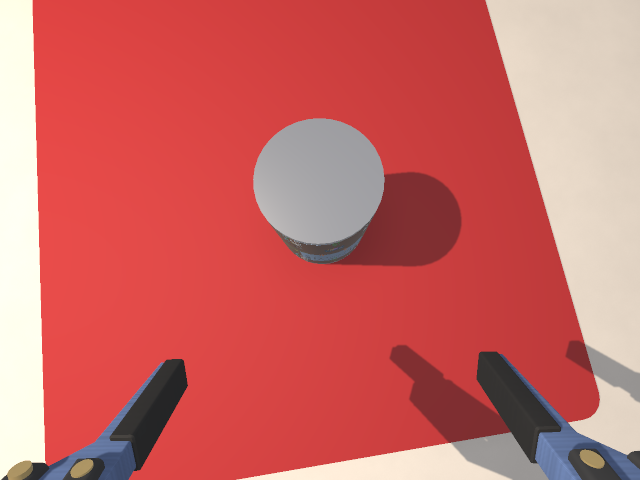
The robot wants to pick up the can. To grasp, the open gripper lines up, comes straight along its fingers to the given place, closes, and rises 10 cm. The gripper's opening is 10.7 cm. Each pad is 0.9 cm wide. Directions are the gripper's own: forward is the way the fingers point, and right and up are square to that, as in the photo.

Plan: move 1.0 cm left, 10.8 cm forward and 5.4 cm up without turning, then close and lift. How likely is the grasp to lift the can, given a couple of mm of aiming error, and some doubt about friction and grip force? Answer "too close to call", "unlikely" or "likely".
likely

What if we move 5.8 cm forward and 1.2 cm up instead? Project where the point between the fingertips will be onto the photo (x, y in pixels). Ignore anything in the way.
(327, 280)

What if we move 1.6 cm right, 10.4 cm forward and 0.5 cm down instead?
(351, 277)
